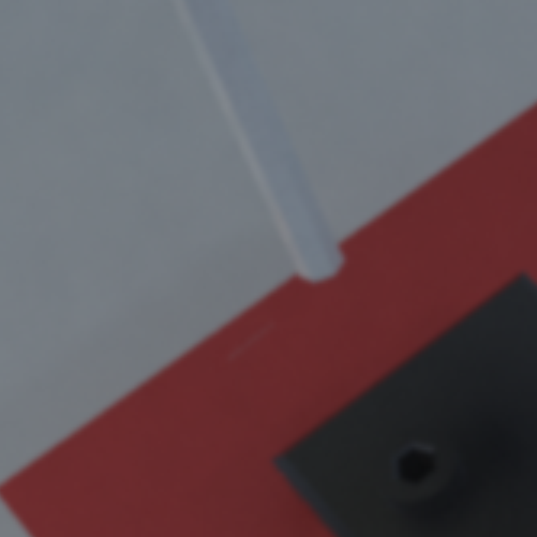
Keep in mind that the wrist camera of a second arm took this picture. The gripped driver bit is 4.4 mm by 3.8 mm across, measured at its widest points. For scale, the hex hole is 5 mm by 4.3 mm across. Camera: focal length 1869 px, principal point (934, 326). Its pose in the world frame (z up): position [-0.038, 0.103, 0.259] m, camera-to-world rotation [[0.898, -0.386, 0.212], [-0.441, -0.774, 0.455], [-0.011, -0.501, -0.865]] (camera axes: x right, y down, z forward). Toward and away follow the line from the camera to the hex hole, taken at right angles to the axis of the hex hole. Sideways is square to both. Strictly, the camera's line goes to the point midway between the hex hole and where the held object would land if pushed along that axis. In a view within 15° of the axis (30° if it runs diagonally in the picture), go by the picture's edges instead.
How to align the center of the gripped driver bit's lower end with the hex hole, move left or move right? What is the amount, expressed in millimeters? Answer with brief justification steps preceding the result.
Tip at (322, 269), hex hole at (414, 463)
Gap along the axis ≈ 42.0 mm
Pushed straight in, it lands at (426, 455)
Its miss has a component of 14.4 px right
Scale that way ≈ 8.72 px/mm
Offset = 14.4 / 8.72 = 1.7 mm
Answer: 1.7 mm left
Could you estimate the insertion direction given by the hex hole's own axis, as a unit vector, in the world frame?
[0.00, 0.00, -1.00]
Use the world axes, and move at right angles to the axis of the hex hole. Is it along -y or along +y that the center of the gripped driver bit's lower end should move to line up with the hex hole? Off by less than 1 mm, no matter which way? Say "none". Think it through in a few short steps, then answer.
Move right ≈ -1.7 mm, along [0.99, 0.12, 0.00]
Move to the far side ≈ -0.2 mm, along [-0.12, 0.99, 0.00]
y: -1.7 × 0.12 + -0.2 × 0.99 = -0.4 mm
Answer: none
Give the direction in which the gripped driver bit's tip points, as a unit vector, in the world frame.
[-0.03, -0.37, -0.93]
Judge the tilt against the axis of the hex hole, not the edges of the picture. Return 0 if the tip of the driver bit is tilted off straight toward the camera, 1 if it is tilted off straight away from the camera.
0
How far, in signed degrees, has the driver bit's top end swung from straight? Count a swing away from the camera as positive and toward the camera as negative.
+22°
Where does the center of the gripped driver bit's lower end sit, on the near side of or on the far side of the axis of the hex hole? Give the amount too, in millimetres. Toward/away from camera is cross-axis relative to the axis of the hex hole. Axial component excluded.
0.2 mm to the far side
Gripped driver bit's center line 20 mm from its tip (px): (246, 100)
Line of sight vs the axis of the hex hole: 30°
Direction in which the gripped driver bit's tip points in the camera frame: [0.15, 0.76, 0.63]
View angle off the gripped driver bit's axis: 58°
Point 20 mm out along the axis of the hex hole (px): (368, 383)
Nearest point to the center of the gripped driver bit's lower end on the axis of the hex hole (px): (307, 278)
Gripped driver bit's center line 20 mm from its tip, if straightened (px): (257, 152)
